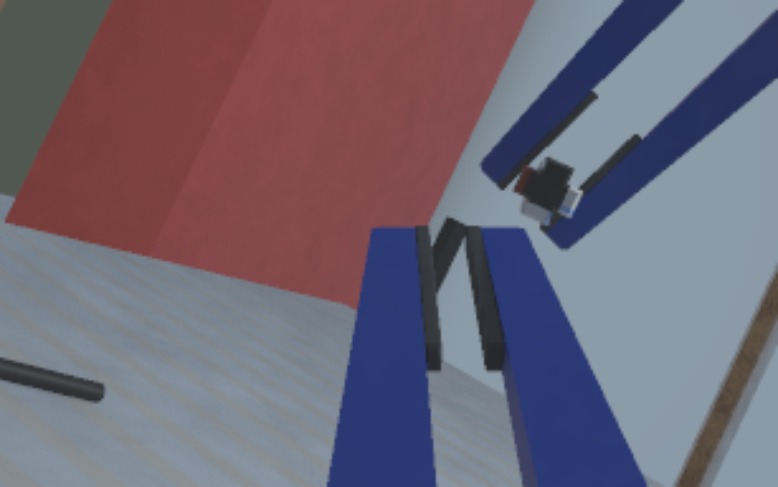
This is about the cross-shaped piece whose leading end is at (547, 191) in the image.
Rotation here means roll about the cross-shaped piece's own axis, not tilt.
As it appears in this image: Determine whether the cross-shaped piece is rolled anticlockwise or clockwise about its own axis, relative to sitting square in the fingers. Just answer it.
anticlockwise

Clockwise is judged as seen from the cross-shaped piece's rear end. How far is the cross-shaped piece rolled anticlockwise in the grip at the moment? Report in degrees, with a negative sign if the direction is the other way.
-20

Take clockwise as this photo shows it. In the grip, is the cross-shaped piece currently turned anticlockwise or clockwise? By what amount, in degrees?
anticlockwise, 20 degrees
